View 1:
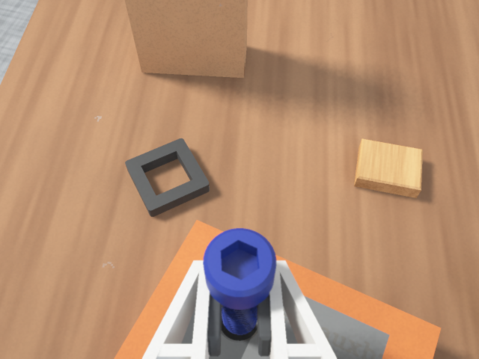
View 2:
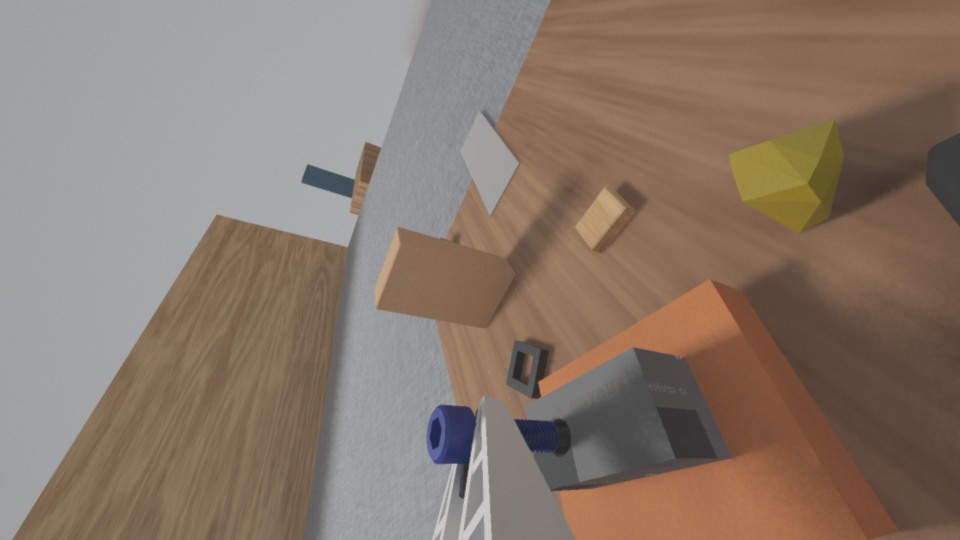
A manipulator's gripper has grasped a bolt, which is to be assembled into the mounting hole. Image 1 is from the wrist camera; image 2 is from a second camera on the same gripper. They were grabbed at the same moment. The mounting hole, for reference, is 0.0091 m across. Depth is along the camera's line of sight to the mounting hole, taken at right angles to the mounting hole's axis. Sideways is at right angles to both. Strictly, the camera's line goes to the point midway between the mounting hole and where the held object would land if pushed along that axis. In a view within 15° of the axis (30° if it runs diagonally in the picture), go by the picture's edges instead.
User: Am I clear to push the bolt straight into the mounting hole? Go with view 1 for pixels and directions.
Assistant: Yes. It's lined up and straight, so push it straight in.
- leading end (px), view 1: (240, 317)
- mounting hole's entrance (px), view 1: (239, 320)
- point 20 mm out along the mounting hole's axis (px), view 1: (239, 290)
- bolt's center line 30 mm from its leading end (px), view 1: (239, 266)
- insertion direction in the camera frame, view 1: [0.00, 0.53, 0.85]
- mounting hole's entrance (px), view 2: (558, 436)
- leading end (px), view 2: (550, 436)
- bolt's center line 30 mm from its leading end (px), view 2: (448, 433)
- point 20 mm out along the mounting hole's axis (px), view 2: (495, 434)
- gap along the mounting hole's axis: 3.0 mm
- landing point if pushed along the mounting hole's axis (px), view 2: (559, 436)
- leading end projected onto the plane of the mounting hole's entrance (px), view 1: (240, 321)

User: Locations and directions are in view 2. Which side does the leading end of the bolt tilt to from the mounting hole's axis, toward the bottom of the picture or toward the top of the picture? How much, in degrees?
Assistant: 0°
